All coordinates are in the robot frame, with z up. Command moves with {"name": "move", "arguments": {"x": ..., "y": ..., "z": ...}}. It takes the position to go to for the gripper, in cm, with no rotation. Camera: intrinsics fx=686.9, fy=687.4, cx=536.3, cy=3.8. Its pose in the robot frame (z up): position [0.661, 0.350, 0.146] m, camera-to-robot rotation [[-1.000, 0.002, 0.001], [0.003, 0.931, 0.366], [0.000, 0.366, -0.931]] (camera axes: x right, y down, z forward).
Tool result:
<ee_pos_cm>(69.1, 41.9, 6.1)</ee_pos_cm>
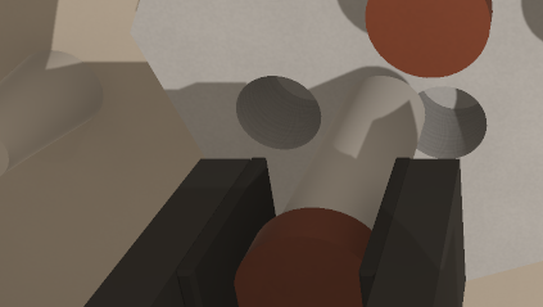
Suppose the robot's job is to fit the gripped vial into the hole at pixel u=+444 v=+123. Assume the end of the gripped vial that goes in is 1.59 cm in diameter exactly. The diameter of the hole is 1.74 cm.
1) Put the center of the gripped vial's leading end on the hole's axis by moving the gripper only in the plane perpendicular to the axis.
{"name": "move", "arguments": {"x": 68.0, "y": 42.6, "z": 6.1}}
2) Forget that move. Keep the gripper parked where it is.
{"name": "move", "arguments": {"x": 69.1, "y": 41.9, "z": 6.1}}
